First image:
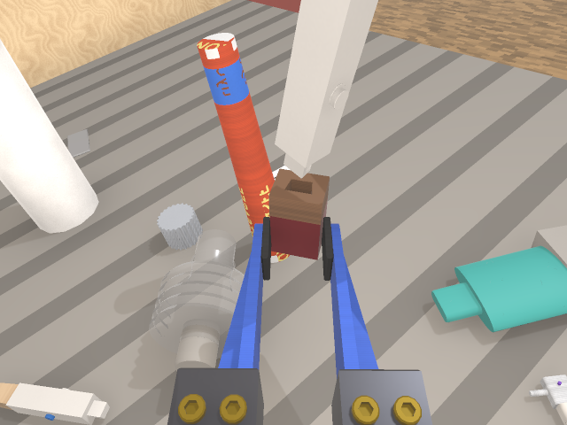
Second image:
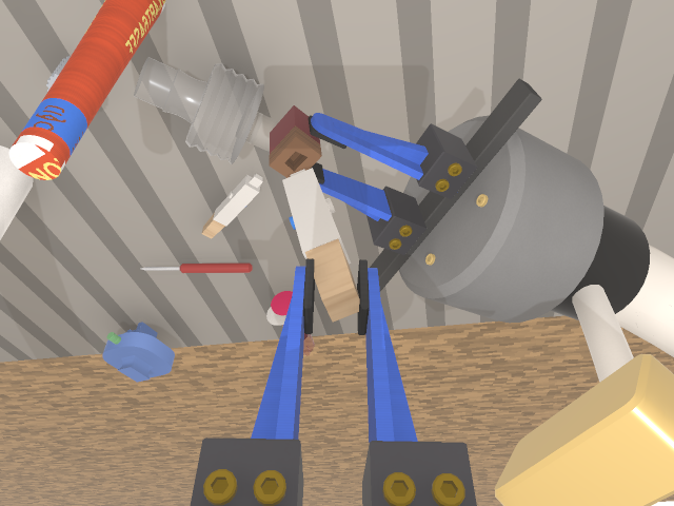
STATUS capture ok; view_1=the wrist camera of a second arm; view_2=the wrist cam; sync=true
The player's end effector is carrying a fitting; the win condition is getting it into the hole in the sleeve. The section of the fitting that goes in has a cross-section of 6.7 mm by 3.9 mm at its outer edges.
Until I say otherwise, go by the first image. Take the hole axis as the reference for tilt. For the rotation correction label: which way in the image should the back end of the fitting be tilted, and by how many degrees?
Left, 10°
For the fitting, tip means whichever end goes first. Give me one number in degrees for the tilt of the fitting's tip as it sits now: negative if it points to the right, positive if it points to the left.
+10°
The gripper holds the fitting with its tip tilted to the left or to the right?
The tip is tilted to the left.
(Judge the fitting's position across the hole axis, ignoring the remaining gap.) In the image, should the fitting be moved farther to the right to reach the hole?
Yes
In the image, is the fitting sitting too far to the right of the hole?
No
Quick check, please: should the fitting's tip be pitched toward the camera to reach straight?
Yes
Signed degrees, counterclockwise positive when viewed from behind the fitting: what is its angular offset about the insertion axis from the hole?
-30
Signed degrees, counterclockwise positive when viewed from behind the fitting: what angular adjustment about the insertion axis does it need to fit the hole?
+30
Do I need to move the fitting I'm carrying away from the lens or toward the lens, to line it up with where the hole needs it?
I need to move it away from the lens.
